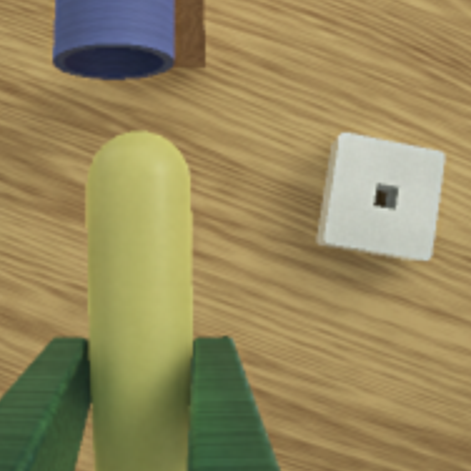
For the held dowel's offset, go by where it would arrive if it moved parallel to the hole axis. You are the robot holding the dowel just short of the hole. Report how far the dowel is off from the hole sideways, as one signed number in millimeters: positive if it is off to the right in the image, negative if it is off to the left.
+3.4 mm
